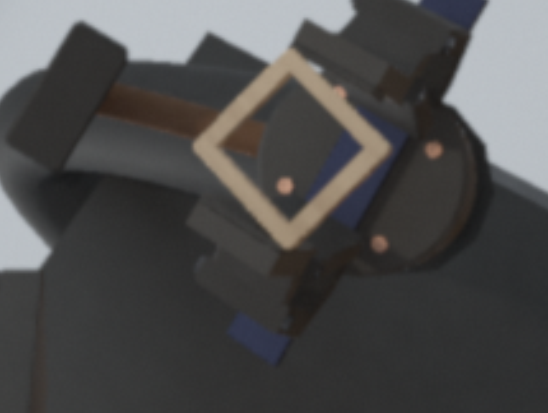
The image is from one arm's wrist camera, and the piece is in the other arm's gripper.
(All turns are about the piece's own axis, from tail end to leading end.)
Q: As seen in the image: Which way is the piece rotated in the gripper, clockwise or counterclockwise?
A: Clockwise
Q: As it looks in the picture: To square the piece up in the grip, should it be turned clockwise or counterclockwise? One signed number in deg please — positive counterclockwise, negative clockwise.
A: 15
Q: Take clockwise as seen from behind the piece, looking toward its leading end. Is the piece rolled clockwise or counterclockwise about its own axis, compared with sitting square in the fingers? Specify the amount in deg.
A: 15° counterclockwise
